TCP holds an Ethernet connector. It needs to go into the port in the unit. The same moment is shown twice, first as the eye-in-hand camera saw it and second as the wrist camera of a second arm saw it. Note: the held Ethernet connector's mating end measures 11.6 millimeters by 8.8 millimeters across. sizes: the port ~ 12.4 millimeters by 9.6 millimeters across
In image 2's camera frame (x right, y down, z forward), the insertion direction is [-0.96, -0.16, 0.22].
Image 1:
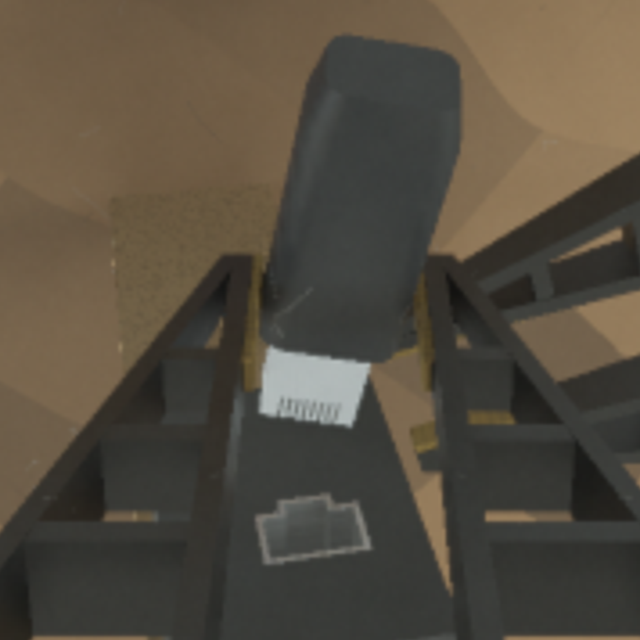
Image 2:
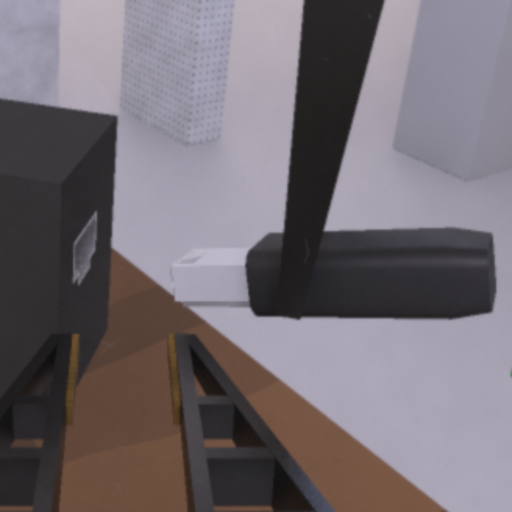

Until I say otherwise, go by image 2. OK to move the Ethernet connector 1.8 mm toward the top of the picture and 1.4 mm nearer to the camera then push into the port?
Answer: Not yet. Swing the Ethernet connector's back end 10° toward the bottom of the picture and 15° further from the camera, pivoting on its leading end. Roll it 11° anticlockwise, as seen from its back end. Then make that move, and push it straight in.
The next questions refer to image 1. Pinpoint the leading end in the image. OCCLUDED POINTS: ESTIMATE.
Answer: [306, 399]
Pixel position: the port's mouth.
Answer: [312, 532]
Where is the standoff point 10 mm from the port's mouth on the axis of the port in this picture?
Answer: [312, 470]
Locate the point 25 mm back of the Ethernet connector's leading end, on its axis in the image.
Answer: [343, 263]
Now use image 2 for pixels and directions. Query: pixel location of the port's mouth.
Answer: [84, 246]
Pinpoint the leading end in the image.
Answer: [183, 274]
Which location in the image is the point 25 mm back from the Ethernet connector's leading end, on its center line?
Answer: [315, 273]
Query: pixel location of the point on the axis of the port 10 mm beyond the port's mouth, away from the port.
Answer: [135, 255]
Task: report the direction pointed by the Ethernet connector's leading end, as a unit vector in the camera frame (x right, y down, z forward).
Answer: [-0.89, 0.05, 0.44]
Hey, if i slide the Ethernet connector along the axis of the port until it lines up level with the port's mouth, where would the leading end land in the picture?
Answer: [85, 256]
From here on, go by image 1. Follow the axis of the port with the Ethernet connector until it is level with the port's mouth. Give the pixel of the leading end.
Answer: [307, 520]
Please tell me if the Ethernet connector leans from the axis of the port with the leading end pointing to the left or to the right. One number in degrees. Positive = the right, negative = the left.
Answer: -10
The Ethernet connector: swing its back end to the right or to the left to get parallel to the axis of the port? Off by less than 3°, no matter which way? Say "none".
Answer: left
